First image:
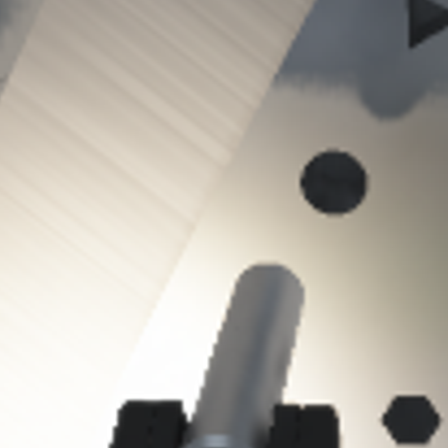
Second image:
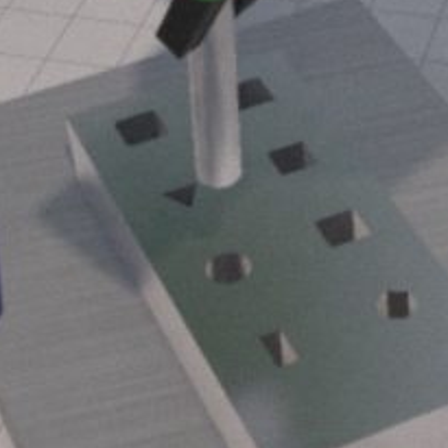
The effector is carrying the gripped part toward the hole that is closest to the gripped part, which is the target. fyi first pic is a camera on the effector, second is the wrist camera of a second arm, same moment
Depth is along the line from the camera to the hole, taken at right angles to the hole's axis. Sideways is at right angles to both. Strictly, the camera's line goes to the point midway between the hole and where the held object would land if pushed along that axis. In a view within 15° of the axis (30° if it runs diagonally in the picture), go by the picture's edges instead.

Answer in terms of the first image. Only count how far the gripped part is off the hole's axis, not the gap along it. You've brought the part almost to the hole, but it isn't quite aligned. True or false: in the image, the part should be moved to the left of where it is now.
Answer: False
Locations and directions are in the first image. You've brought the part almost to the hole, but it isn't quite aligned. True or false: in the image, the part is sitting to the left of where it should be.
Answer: True
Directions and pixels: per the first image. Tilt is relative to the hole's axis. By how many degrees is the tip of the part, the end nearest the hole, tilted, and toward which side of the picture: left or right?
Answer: 3° to the left
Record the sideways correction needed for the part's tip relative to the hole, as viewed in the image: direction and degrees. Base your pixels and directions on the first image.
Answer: Right, 3°
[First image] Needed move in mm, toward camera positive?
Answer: 6 mm
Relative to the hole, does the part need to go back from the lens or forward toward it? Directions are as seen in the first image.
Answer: Forward toward the lens, 6 mm.
